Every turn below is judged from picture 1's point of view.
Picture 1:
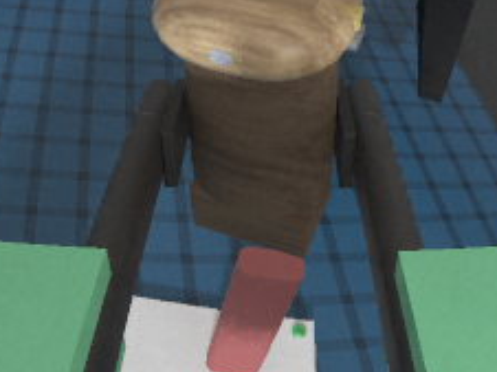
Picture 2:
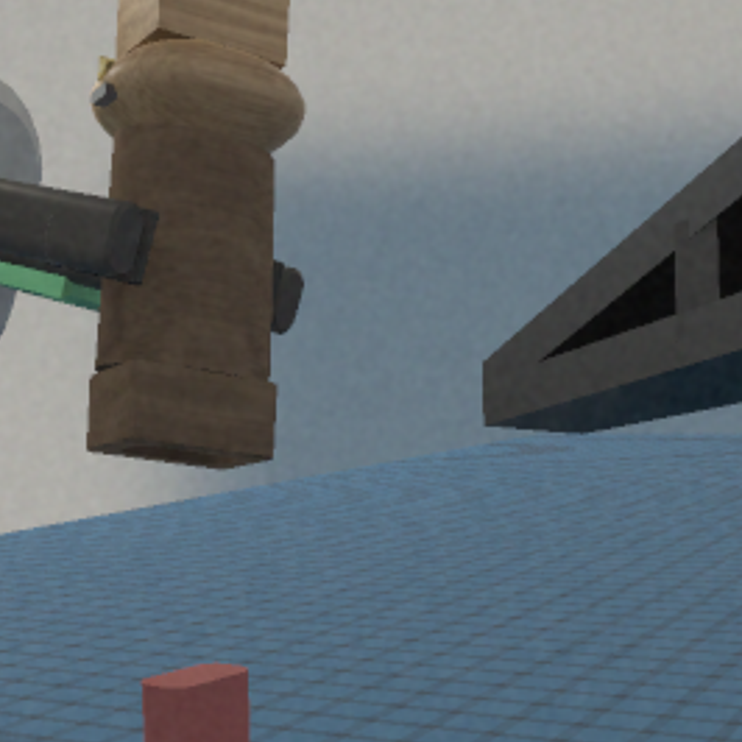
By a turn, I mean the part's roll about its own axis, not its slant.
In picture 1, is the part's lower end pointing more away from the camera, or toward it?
Away
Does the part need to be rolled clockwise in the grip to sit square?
No
